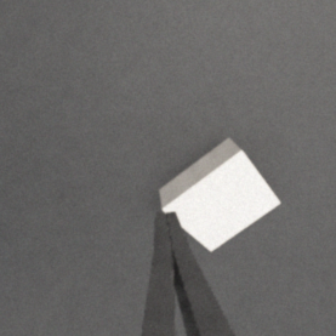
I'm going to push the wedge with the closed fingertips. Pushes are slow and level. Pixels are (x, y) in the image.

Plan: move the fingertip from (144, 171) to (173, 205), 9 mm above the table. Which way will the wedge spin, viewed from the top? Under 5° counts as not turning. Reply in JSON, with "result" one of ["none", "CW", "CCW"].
{"result": "CCW"}
